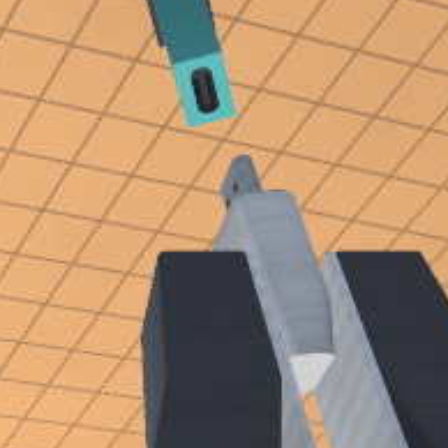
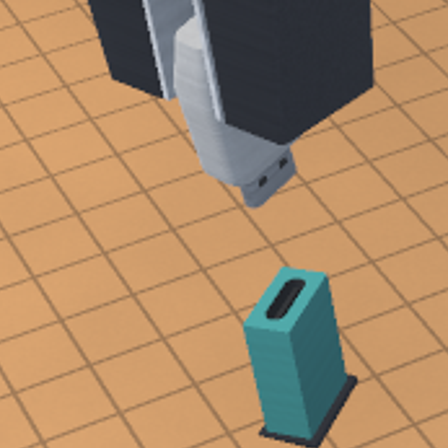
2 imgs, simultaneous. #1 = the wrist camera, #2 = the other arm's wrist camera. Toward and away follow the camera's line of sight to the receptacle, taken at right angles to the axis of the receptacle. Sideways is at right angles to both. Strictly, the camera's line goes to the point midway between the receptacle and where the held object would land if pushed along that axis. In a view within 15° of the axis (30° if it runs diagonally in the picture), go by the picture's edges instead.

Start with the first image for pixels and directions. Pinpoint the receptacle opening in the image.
(204, 90)

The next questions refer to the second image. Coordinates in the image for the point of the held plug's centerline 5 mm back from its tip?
(262, 158)

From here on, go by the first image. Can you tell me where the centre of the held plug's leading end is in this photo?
(235, 173)

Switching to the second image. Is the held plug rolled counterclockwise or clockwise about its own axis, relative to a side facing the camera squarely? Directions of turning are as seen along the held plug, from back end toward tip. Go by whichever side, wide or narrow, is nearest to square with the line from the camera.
Counterclockwise

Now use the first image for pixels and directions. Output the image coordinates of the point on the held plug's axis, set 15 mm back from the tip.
(269, 280)

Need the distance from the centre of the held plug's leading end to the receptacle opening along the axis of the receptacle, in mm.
16.4

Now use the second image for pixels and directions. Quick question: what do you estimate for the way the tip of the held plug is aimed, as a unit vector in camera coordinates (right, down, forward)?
[0.16, 0.63, 0.76]

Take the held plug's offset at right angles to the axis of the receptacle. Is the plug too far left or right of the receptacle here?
right

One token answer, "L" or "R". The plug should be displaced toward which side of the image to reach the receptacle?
L

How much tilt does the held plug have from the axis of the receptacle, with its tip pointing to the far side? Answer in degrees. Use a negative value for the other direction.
8.7

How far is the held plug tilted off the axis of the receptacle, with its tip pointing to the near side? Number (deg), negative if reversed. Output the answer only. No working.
-8.7

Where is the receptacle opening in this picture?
(285, 298)

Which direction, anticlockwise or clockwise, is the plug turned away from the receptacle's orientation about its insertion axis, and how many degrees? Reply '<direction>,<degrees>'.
clockwise,19.8

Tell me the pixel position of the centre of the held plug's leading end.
(271, 187)

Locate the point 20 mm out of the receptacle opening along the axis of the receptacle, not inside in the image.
(258, 169)

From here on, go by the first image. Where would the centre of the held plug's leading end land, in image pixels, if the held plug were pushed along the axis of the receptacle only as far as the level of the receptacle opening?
(207, 82)

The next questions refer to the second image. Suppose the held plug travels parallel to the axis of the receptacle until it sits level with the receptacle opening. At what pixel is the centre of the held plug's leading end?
(293, 292)
